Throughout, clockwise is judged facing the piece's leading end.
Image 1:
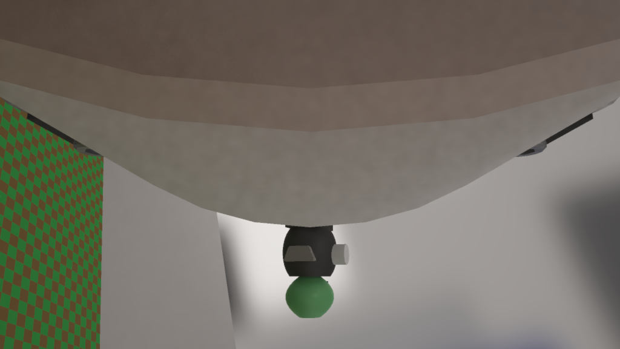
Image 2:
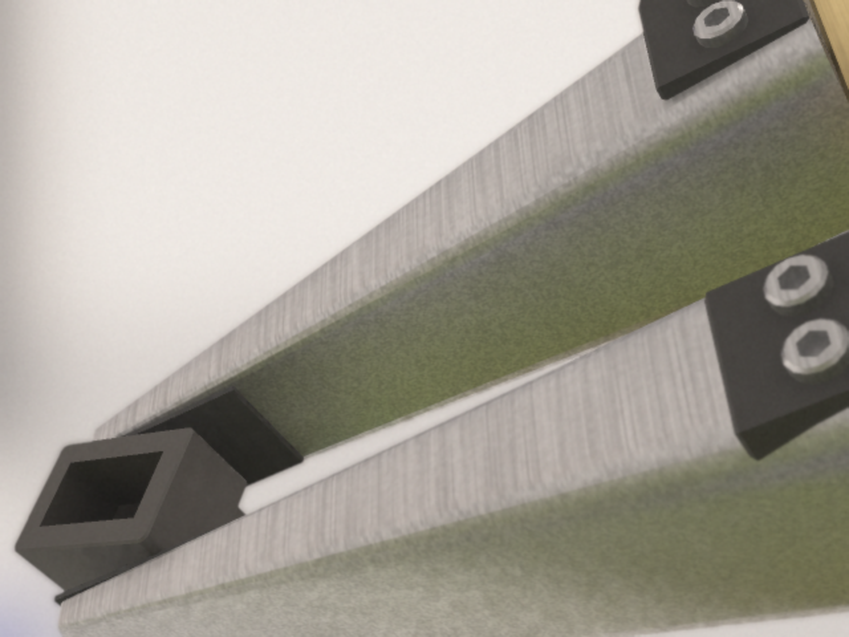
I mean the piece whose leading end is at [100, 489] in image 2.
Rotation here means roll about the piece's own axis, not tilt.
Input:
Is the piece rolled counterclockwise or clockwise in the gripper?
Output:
Clockwise
